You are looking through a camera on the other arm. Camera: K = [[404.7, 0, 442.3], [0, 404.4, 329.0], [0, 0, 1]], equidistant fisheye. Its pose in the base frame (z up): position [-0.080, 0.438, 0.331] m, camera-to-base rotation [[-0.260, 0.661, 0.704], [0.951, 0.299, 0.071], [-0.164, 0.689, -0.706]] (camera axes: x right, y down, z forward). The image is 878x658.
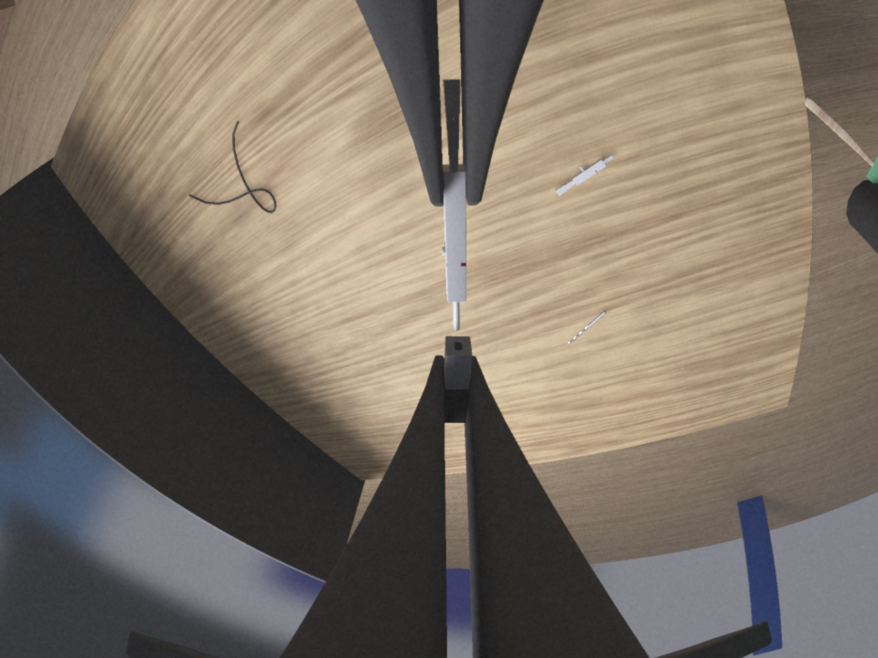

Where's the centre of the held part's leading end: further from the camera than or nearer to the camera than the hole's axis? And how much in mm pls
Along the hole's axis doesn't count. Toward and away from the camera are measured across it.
4 mm further
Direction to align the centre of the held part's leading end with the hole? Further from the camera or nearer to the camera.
nearer
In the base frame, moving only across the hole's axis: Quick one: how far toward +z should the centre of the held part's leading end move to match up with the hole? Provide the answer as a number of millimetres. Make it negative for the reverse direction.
4
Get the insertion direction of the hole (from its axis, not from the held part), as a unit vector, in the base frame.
[0.95, 0.26, 0.20]
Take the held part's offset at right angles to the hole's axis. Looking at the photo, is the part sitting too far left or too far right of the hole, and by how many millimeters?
Too far left, 1 mm
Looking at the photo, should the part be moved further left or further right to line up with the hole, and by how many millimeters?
Further right, 1 mm
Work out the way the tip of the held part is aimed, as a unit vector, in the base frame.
[0.94, 0.31, 0.13]
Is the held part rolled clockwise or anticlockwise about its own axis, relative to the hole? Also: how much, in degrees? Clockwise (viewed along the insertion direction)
Unclear from this view: probably between 13° clockwise and 16° anticlockwise. A closer look or another angle would help.
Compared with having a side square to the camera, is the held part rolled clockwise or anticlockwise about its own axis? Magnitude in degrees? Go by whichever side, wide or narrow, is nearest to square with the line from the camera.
Hard to tell from this view: somewhere between 4° clockwise and 25° anticlockwise. A closer look or another angle would help.
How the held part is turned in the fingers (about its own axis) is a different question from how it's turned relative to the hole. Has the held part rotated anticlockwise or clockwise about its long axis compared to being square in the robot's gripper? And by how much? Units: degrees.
Unclear from this view: probably between 16° clockwise and 14° anticlockwise. I'd look again from closer, or from another side.
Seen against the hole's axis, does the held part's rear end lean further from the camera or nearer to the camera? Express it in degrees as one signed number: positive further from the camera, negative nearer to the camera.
-4
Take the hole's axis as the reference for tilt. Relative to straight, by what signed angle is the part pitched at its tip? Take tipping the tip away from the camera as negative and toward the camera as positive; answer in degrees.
-4°
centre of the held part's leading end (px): (456, 326)
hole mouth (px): (458, 345)
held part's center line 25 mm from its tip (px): (455, 235)
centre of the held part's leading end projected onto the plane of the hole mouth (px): (456, 336)
